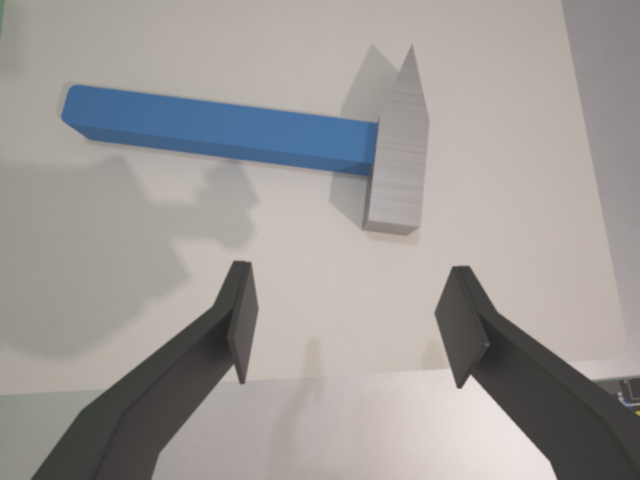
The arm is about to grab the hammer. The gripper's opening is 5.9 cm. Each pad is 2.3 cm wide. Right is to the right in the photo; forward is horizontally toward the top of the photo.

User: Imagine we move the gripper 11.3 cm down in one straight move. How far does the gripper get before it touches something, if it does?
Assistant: About 10.7 cm

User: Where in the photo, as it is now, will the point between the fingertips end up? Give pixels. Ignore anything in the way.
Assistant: (332, 292)

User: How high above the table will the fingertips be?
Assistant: 0.2 cm

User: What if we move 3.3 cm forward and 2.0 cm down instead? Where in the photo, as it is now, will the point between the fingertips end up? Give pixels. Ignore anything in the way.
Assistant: (343, 203)

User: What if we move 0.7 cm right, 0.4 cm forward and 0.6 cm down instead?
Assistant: (367, 276)
